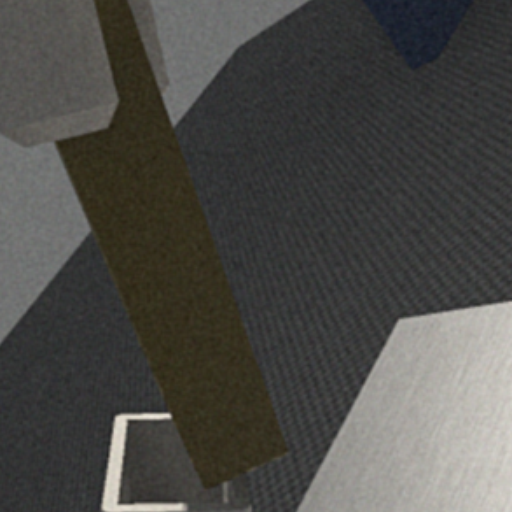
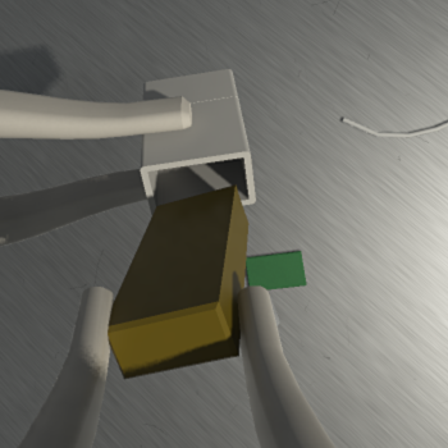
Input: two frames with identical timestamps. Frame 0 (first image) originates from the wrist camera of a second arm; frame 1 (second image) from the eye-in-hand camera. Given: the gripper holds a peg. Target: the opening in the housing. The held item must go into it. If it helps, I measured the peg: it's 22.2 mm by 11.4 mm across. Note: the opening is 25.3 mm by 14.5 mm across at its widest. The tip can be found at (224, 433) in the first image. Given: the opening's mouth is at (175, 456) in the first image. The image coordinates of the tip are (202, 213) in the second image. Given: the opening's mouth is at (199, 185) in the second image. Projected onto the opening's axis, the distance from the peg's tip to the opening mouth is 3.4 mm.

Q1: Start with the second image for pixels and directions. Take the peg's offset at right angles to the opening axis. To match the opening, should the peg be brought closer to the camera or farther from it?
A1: Closer
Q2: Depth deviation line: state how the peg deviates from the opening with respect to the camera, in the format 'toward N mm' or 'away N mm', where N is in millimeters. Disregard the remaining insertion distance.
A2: away 7 mm
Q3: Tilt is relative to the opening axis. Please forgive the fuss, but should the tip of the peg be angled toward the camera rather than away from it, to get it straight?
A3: Yes
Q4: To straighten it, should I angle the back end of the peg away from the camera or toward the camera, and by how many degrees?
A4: Away from the camera, 19 degrees
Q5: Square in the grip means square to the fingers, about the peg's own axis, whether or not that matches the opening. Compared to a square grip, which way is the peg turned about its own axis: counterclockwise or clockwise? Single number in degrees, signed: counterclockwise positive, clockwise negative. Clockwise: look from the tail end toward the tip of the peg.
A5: 19
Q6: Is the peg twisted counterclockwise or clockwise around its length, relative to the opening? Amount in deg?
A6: 11 degrees counterclockwise
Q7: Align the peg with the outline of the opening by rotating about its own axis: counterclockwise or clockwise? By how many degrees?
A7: 11 degrees clockwise
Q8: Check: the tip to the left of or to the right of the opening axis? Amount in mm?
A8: 0 mm
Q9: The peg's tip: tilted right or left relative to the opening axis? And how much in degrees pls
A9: 8 degrees right
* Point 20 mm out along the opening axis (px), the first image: (172, 316)
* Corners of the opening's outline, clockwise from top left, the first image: (127, 419), (222, 417), (235, 502), (117, 504)
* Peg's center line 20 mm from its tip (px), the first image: (174, 306)
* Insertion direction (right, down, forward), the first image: [0.02, 0.94, 0.33]
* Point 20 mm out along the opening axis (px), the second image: (204, 239)
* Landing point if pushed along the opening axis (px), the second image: (201, 204)
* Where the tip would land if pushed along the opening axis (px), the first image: (224, 456)
